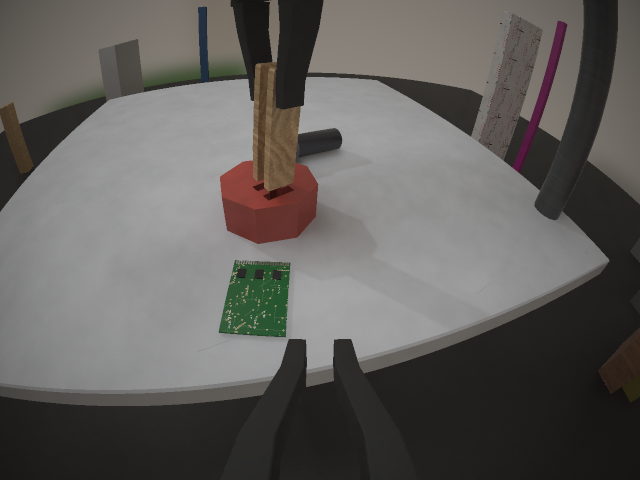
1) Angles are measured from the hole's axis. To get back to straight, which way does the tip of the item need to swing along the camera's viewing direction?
Toward the camera

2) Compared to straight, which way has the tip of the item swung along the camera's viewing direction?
Away from the camera

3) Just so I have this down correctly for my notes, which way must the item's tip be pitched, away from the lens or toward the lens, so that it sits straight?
Toward

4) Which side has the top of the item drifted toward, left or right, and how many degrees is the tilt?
Right, 3°
